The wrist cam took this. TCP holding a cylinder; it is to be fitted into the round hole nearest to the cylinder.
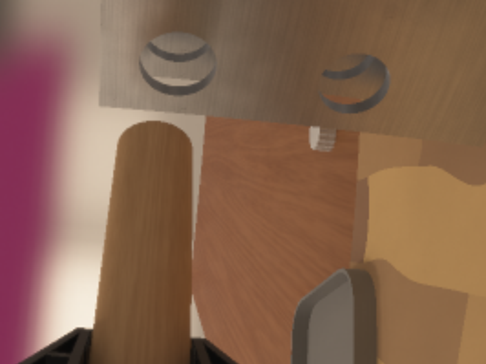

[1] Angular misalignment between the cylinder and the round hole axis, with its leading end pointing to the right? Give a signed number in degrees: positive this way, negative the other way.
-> 0.0
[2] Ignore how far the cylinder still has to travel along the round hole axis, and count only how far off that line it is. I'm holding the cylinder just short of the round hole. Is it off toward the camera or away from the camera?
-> It's off away from the camera.
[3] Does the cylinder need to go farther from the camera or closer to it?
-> Closer to the camera, by 17.8 mm.
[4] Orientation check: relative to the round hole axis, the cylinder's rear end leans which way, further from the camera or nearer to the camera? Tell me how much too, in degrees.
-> 0.0°
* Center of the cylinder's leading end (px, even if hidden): (155, 146)
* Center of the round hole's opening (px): (178, 65)
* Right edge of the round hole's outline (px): (216, 67)
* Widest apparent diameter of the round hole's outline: 78 px
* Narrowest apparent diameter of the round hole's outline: 63 px
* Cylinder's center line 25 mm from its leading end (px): (151, 196)
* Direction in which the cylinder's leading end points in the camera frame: [0.08, -0.72, 0.69]
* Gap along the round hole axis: 26.7 mm
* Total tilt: 0.0°
